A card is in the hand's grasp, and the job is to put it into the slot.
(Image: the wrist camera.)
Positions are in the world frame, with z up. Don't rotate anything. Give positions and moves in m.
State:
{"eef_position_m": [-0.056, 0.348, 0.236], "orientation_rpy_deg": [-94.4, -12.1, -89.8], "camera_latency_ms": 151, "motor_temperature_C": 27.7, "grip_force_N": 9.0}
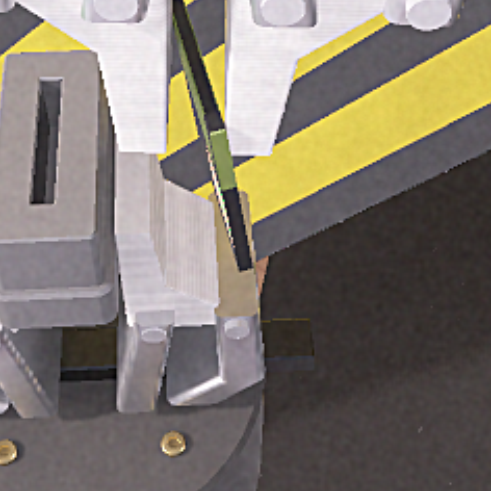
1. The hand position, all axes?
[-0.056, 0.348, 0.236]

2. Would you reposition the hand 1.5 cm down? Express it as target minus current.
[0.000, 0.000, -0.015]
